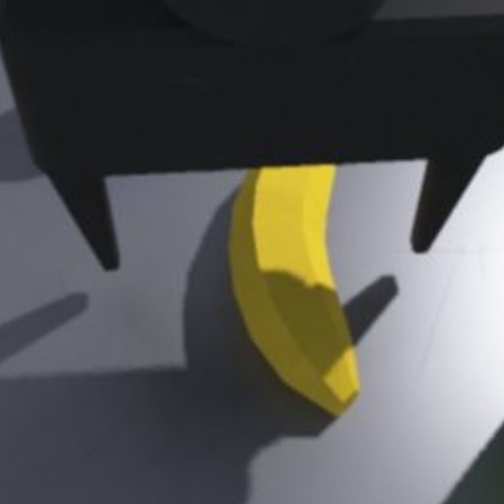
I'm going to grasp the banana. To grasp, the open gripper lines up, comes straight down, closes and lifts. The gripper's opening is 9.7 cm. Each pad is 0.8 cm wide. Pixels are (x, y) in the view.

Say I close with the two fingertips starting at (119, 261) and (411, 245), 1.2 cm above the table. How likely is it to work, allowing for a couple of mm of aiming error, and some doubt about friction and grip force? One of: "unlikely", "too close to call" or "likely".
too close to call
